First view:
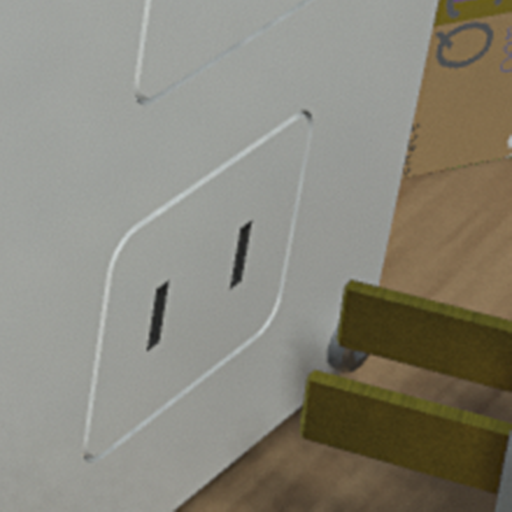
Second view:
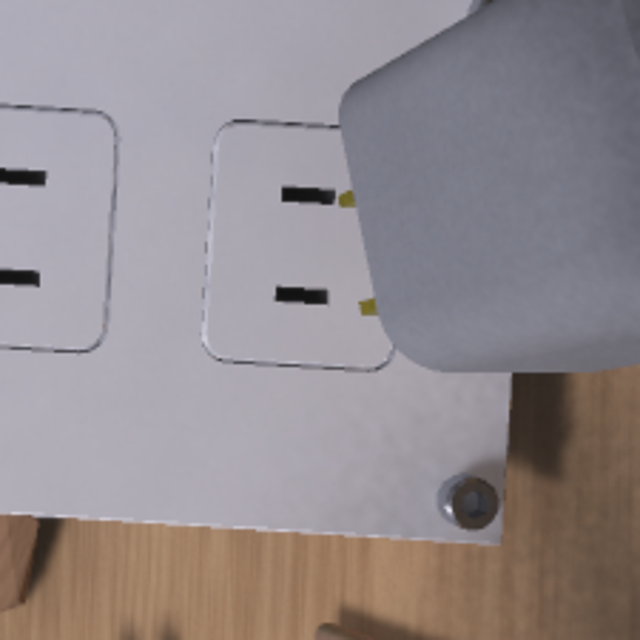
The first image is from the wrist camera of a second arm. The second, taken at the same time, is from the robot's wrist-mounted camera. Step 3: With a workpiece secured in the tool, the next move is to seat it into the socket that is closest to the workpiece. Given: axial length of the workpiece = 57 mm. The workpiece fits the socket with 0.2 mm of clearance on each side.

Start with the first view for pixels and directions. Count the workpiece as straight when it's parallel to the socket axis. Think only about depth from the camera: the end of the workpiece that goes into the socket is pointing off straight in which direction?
Toward the camera
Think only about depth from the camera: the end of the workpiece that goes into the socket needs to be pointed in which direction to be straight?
Away from the camera
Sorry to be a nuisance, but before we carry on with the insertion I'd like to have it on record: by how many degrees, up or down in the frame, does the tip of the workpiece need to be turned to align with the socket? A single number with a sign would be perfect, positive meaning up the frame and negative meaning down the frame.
+13°
